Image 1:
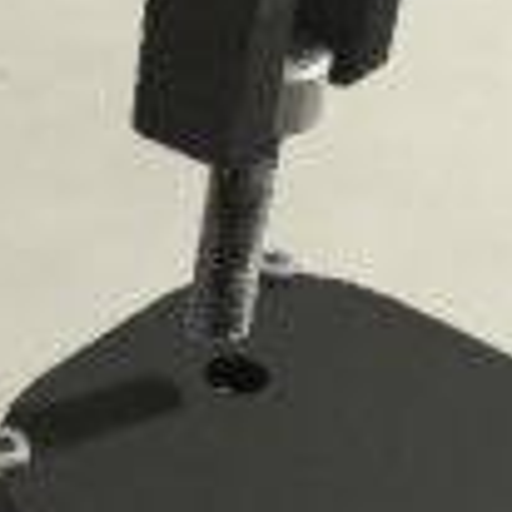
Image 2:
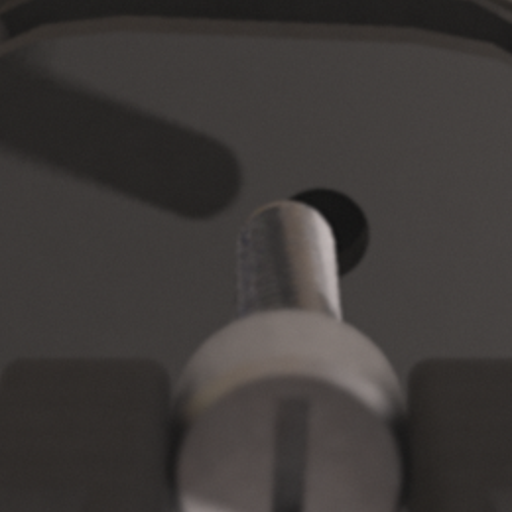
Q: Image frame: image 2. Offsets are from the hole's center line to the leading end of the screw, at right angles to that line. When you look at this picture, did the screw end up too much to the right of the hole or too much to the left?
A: left
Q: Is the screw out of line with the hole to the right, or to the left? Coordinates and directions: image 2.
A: left
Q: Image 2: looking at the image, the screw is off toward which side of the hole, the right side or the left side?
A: the left side
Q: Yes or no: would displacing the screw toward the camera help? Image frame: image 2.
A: No
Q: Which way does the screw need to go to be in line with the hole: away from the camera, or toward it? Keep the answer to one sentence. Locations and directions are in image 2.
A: It needs to go away from the camera.
